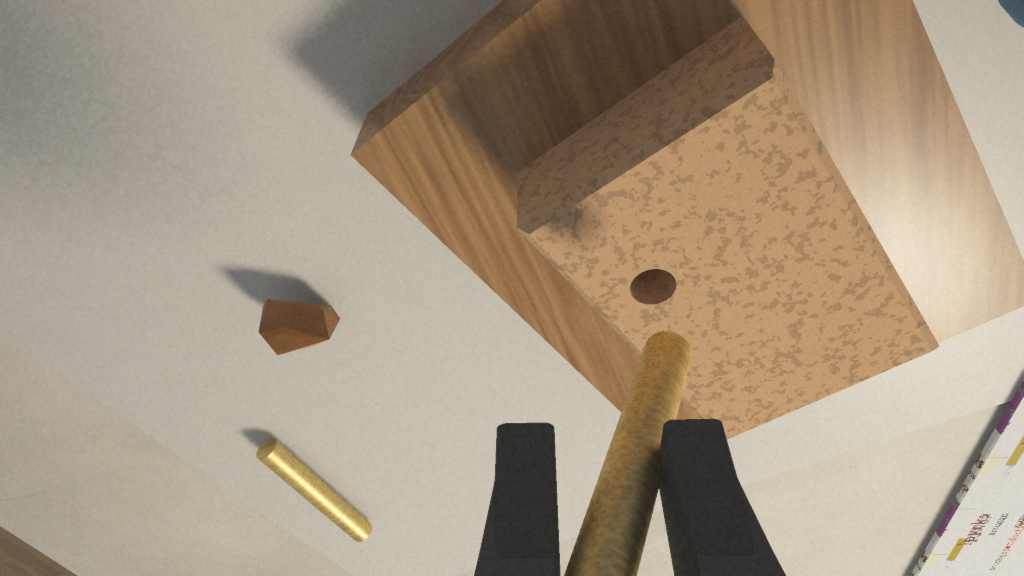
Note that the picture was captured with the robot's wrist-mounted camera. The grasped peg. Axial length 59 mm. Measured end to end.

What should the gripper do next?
Tilt the grasped peg's back end 17 degrees right and 13 degrees away from the camera, pivoting on its tip. Then push it straight in.
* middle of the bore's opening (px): (653, 287)
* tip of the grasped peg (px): (668, 350)
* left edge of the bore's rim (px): (630, 292)
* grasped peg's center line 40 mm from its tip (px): (620, 511)
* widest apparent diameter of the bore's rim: 47 px
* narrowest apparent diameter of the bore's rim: 35 px
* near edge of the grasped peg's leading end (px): (665, 331)
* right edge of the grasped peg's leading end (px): (691, 350)
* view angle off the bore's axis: 40 degrees
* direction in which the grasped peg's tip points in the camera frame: [0.35, -0.49, 0.80]
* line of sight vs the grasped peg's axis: 36 degrees
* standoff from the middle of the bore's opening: 18.9 mm
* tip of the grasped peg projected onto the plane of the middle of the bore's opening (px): (653, 287)
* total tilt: 21 degrees
